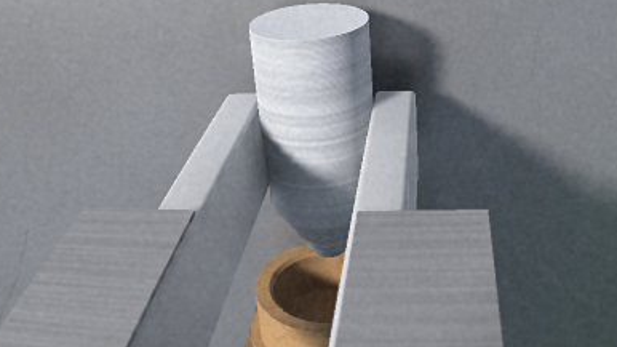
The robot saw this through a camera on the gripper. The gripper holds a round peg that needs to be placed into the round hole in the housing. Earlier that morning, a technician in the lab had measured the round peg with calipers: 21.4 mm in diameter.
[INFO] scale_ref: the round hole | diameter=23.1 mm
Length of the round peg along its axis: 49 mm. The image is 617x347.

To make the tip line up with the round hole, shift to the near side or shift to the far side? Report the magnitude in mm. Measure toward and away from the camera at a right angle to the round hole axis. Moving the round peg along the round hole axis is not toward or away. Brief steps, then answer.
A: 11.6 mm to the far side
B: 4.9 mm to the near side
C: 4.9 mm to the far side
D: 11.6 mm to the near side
Tip at (330, 247), round hole at (328, 283)
Gap along the axis ≈ 5.5 mm
Pushed straight in, it lands at (331, 269)
Its miss has a component of 14.4 px to the far side
Scale that way ≈ 2.92 px/mm
Offset = 14.4 / 2.92 = 4.9 mm
So: B

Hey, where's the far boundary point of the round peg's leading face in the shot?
(329, 238)

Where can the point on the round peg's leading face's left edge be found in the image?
(314, 249)

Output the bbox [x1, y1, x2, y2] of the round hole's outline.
[273, 251, 384, 320]

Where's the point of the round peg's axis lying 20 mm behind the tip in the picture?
(321, 162)

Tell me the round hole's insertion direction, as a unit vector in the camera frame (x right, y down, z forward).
[-0.04, 0.91, 0.41]

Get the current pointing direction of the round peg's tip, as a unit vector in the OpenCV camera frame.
[0.02, 0.91, 0.41]

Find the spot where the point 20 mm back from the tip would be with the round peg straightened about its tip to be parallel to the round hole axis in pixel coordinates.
(326, 162)

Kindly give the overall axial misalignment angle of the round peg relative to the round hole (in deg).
3
